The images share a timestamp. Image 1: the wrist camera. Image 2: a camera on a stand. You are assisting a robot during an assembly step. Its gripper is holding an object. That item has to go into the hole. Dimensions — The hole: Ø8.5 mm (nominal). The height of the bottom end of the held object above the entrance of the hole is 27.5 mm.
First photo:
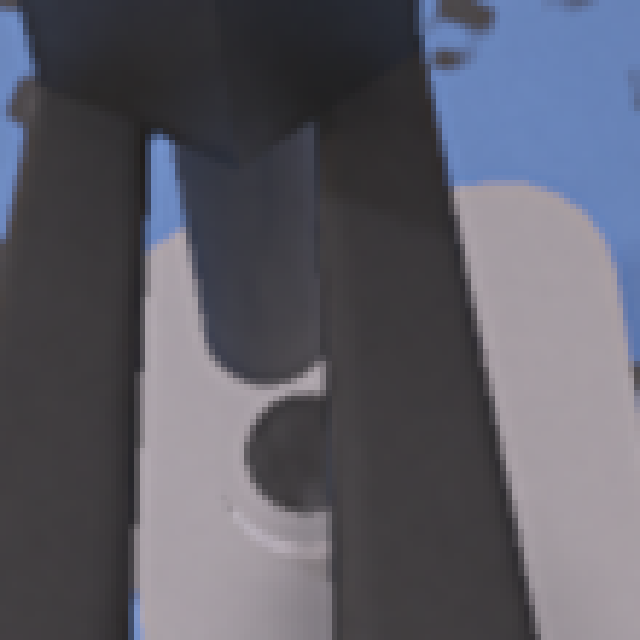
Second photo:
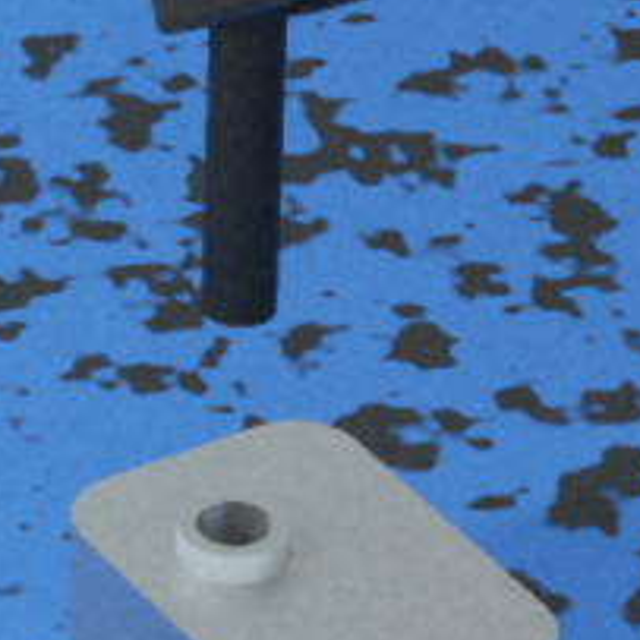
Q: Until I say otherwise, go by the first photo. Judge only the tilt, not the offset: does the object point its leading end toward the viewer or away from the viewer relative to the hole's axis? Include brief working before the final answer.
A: Leading end at [268, 325]
30 mm back along its center line: [241, 118]
If it were straight, that would be at [216, 150]
The difference has a component of 24.2 px away from the viewer
At about 17.13 px/mm, that's 24.2 / 17.13 = 1.4 mm
Its top leans asin(1.4 / 30) = 3° that way, so its leading end points toward the viewer
Answer: Toward
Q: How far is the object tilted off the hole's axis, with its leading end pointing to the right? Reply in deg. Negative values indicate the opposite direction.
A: -4
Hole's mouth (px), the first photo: [306, 452]
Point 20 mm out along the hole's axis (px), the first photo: [279, 361]
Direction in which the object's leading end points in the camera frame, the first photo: [0.06, 0.58, 0.81]
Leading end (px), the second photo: [238, 311]
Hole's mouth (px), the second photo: [234, 523]
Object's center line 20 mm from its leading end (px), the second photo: [244, 145]
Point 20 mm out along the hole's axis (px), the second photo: [237, 370]
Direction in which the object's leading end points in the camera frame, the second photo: [0.00, 0.91, 0.41]
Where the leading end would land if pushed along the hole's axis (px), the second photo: [234, 524]
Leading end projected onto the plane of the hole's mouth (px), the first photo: [306, 453]
